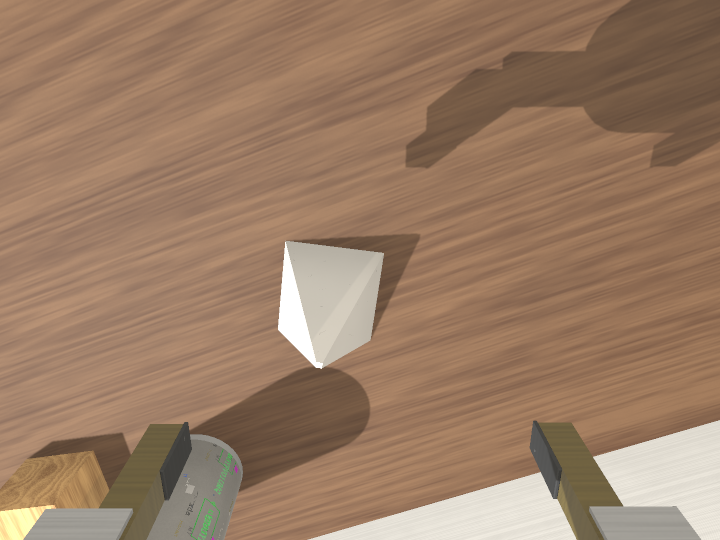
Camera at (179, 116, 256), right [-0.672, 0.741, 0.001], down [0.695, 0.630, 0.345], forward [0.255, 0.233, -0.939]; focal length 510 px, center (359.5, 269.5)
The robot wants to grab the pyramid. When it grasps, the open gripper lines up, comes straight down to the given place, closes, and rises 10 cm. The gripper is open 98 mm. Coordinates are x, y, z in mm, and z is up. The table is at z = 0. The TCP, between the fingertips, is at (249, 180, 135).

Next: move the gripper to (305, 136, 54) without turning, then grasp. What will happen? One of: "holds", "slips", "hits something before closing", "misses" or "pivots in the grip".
hits something before closing

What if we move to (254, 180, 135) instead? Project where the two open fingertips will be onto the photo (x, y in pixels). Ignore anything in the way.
(180, 445) and (518, 444)

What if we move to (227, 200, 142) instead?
(288, 443) and (649, 441)

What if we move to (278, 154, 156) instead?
(11, 503) and (401, 501)
